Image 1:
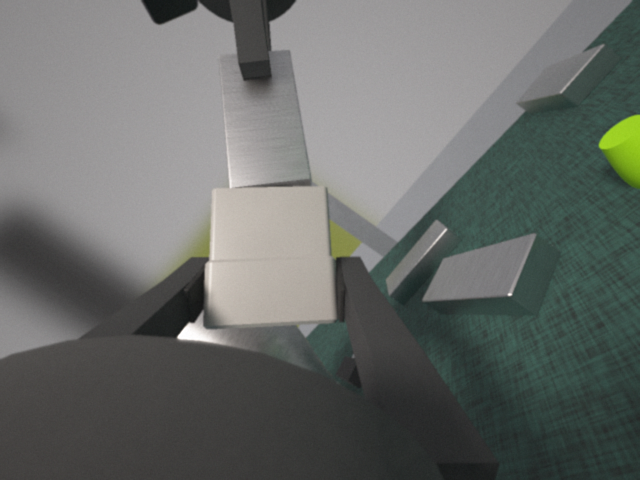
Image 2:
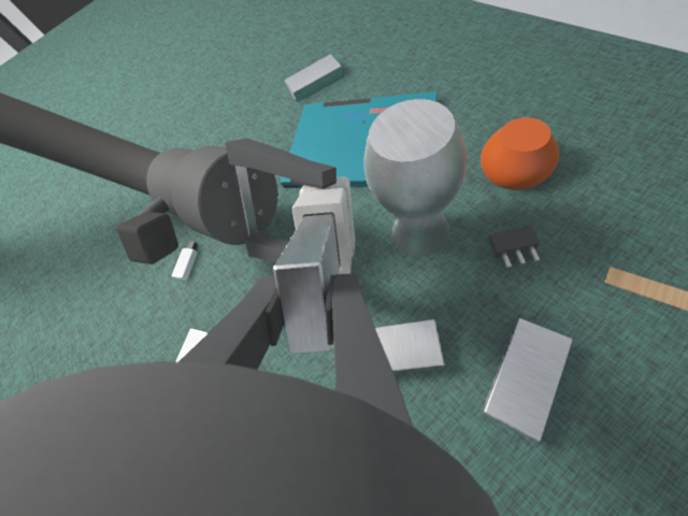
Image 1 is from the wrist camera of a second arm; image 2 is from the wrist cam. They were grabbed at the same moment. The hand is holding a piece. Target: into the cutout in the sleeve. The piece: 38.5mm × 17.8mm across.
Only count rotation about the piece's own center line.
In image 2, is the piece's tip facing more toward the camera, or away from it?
away

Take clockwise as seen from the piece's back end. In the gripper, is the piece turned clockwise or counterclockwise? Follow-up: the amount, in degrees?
counterclockwise, 3°

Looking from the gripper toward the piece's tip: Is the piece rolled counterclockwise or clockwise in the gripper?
counterclockwise

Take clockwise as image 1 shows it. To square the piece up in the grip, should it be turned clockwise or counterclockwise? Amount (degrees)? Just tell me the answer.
counterclockwise, 3°
